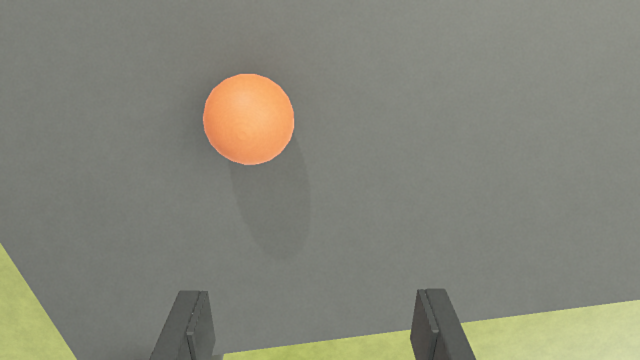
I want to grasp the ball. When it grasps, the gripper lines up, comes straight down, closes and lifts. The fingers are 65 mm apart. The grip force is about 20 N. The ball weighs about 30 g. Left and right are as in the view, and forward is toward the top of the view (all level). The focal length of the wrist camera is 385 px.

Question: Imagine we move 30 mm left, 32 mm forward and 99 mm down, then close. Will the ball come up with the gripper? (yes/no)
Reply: yes
